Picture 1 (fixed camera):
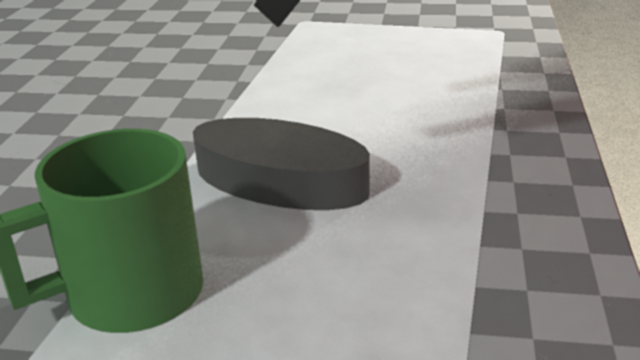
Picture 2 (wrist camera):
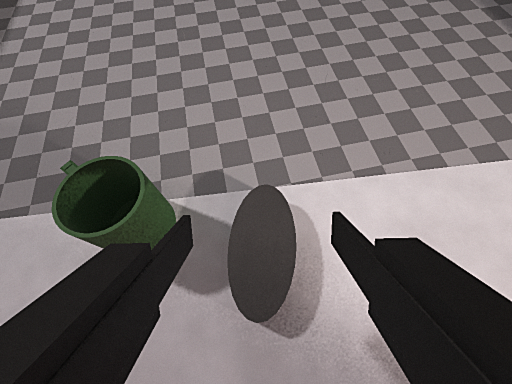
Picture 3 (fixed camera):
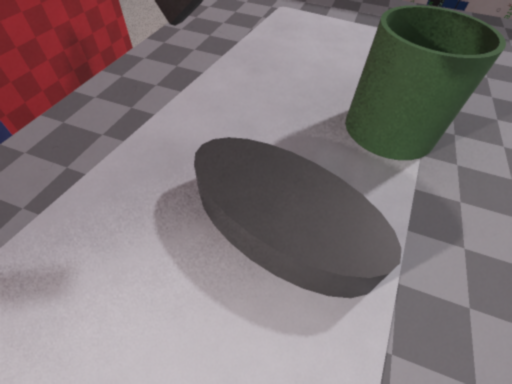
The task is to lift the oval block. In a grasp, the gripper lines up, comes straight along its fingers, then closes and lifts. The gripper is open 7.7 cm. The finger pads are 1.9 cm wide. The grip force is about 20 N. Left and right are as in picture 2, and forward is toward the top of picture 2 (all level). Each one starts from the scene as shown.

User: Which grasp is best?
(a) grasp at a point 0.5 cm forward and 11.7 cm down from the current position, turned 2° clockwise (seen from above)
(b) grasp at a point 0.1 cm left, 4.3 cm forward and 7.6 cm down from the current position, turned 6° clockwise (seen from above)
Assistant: (a)

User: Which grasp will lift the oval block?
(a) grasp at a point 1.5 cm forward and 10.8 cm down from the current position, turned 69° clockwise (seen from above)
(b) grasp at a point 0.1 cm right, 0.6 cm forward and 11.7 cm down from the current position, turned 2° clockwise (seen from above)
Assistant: (b)

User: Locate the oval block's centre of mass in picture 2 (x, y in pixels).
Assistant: (262, 248)

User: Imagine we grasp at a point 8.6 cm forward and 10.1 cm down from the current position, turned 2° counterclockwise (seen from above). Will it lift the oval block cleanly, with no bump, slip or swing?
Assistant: No

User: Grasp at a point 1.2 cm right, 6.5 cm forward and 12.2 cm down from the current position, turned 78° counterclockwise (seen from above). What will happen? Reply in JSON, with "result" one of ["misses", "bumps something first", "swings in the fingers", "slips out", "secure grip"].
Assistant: {"result": "bumps something first"}

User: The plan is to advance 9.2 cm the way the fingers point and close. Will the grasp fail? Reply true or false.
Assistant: true
